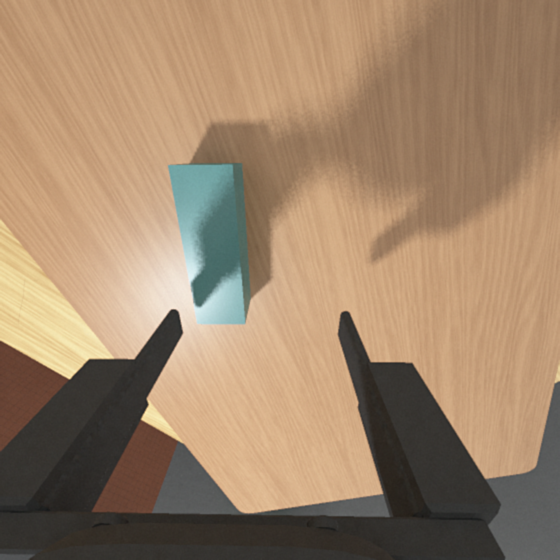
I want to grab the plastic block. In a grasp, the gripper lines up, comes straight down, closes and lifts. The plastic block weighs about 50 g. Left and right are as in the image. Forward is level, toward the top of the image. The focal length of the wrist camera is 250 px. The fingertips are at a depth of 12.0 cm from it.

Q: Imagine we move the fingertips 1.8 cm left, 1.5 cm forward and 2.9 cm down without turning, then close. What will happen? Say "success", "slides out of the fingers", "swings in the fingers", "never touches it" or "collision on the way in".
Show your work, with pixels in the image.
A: Open fingertips: (164, 267) and (298, 269)
Their height above the table: 1.0 cm
Way in: clear.
The fingers overlap it by 1.7 cm from their tips.
Width at the pads: 2.6 cm
Once gripped, the pads press on it head-on.
Weight: about 50 g
Center of mass: (218, 247), 1.3 cm horizontally from the middle of where it's gripped
The pads can hold that.
Answer: success

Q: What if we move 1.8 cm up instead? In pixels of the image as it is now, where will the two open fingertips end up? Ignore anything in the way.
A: (167, 346) and (346, 348)

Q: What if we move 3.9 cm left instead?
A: (102, 320) and (258, 322)

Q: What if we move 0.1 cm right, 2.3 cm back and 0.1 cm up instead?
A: (191, 358) and (335, 360)

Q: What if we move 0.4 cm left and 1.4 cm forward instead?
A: (167, 295) and (331, 297)
